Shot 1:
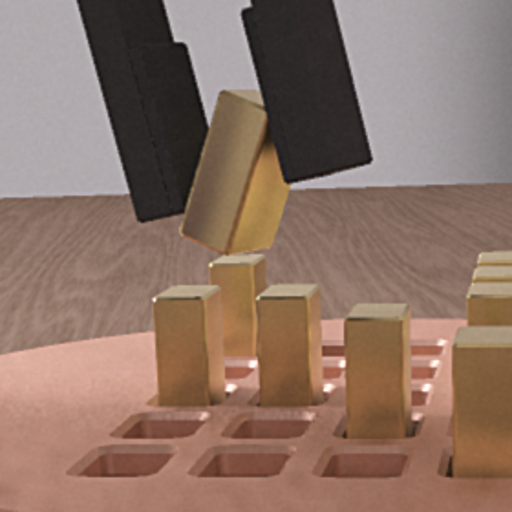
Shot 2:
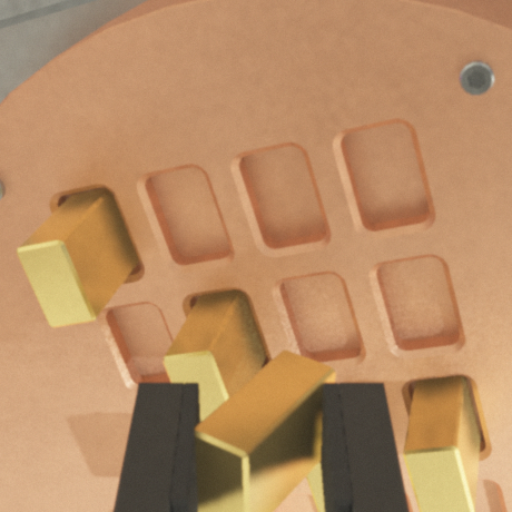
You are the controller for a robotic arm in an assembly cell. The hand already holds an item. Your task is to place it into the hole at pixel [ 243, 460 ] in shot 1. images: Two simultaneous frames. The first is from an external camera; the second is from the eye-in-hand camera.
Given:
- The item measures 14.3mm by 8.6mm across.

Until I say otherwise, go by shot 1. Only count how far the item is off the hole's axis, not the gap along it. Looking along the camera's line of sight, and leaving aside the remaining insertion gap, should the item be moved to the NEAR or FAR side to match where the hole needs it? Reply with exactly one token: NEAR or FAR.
NEAR
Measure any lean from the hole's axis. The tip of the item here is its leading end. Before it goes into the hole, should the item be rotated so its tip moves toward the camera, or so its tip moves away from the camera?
It should be rotated so its tip moves toward the camera.
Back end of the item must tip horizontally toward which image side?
Left
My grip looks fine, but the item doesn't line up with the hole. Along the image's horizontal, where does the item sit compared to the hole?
To the left of it.
